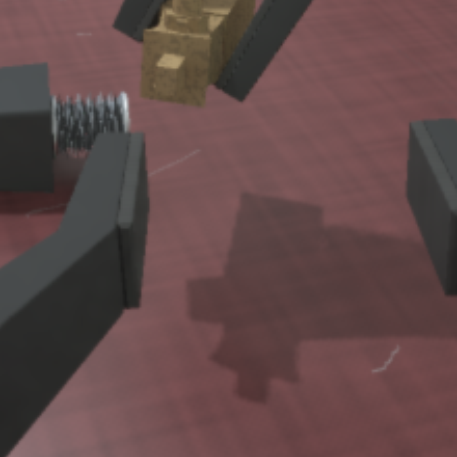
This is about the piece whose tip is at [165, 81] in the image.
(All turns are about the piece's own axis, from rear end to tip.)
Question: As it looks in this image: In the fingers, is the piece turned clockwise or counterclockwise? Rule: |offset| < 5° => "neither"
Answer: counterclockwise
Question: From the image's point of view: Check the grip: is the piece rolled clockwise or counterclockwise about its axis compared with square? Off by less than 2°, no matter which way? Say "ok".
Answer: counterclockwise
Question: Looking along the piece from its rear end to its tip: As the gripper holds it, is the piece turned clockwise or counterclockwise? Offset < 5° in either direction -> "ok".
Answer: clockwise
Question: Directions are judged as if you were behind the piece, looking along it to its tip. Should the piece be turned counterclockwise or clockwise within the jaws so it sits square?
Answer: counterclockwise
